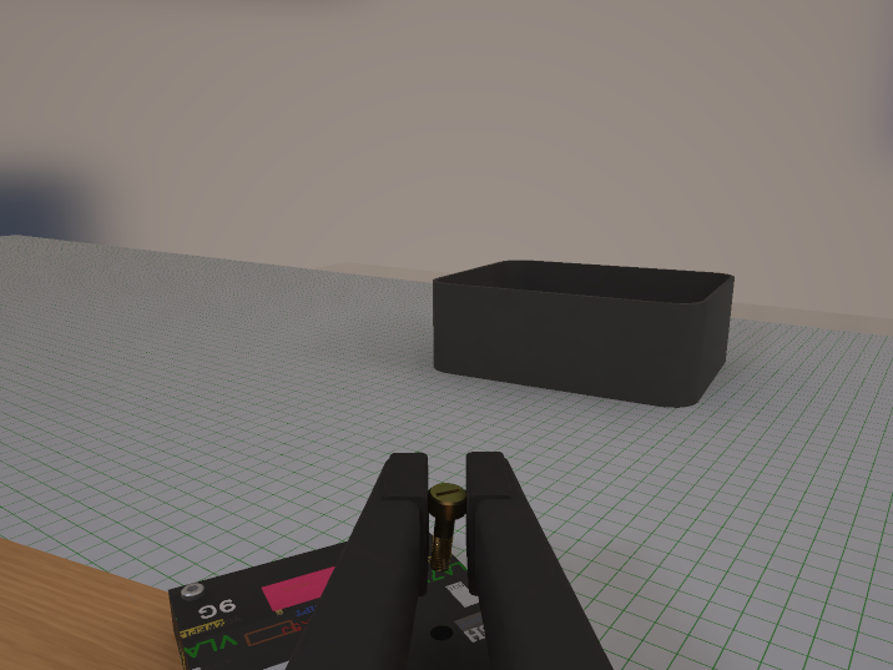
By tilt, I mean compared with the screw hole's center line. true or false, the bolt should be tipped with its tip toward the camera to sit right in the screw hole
true
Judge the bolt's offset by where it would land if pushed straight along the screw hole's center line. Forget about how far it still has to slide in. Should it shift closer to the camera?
Yes
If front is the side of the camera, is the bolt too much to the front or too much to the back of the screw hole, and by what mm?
Too much to the back, 9 mm.
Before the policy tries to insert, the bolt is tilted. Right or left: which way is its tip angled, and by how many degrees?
Left, 6 degrees
